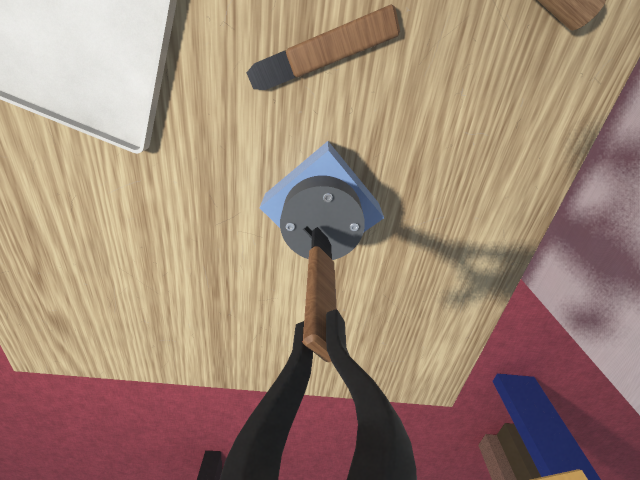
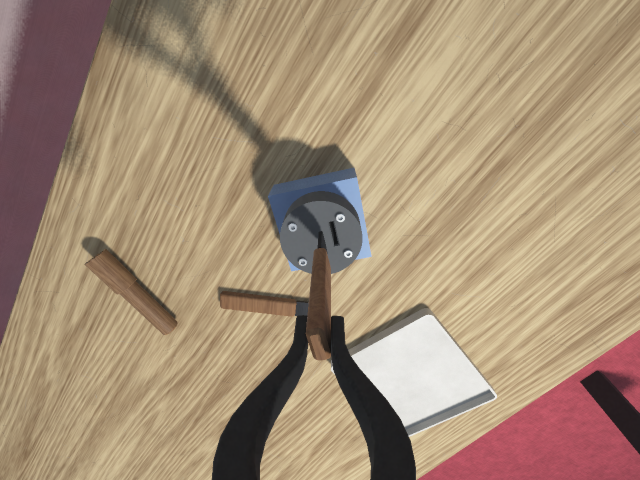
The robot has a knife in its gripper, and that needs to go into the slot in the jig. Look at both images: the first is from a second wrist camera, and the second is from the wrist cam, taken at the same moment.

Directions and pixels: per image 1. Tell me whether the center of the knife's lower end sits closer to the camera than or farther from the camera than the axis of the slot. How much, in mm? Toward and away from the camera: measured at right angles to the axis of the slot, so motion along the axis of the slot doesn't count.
Closer, 5.6 mm

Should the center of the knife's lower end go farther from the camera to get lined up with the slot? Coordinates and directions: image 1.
Yes

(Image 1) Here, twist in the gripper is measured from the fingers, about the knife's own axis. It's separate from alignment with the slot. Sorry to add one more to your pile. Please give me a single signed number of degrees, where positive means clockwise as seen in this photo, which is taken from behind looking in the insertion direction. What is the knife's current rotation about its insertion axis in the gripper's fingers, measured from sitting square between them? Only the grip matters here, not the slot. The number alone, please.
-13

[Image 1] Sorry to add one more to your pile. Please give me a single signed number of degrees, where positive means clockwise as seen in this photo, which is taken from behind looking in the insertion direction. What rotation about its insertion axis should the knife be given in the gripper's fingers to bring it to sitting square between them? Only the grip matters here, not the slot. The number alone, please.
13
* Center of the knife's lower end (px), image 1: [322, 232]
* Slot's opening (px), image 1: [314, 236]
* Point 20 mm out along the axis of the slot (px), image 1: [313, 251]
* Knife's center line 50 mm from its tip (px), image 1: [321, 272]
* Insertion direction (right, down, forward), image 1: [0.00, -0.49, 0.87]
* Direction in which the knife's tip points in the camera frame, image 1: [0.00, -0.49, 0.87]
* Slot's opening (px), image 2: [333, 233]
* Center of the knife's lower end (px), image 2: [323, 237]
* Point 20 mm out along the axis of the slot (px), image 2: [333, 246]
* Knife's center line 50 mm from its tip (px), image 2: [321, 274]
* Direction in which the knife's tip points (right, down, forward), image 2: [0.02, -0.44, 0.90]
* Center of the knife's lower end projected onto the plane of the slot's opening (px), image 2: [323, 236]
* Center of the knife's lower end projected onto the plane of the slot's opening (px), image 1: [322, 230]

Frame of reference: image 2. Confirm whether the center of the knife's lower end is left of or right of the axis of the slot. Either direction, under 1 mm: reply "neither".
Left

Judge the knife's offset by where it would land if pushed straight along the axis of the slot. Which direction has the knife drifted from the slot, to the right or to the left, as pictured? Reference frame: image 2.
It has drifted to the left.
